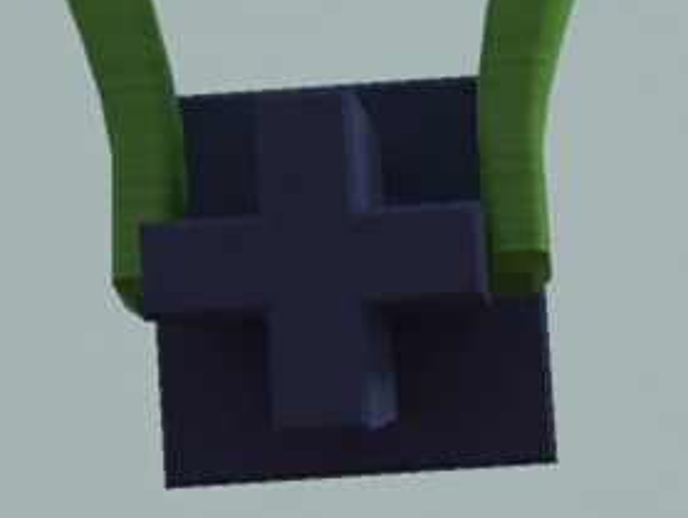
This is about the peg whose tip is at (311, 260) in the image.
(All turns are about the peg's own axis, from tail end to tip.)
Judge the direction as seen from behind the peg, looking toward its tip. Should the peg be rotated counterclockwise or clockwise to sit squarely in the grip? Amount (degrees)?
0 deg
